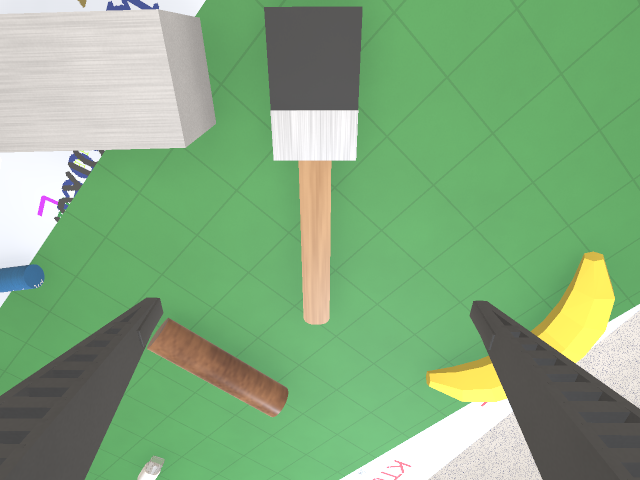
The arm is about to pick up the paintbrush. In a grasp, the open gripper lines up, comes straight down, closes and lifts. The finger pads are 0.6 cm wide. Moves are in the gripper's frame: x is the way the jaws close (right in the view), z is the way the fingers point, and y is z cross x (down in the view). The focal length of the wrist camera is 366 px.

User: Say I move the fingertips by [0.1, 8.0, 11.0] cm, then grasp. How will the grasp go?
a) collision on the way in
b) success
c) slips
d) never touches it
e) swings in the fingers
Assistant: b

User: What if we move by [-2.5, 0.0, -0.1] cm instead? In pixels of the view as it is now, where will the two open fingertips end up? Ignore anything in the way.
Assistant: [81, 307] and [394, 310]

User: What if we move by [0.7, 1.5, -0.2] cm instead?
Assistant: [188, 344] and [483, 347]

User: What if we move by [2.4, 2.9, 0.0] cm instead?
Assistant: [244, 370] and [520, 372]
